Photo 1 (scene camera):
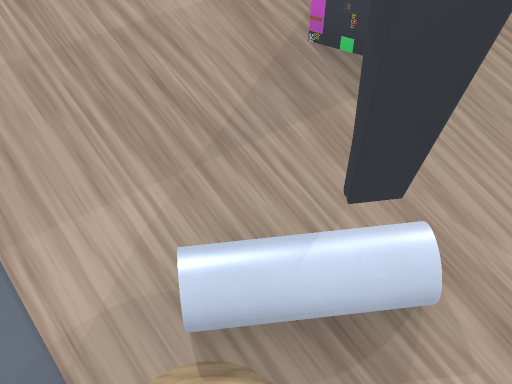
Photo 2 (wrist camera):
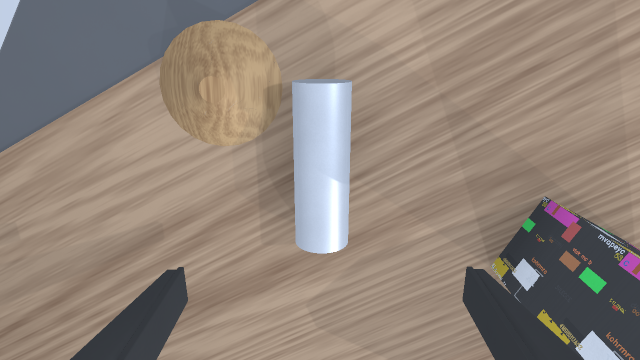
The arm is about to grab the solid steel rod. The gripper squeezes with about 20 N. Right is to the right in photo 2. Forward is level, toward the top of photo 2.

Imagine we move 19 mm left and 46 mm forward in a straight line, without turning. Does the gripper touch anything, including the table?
No
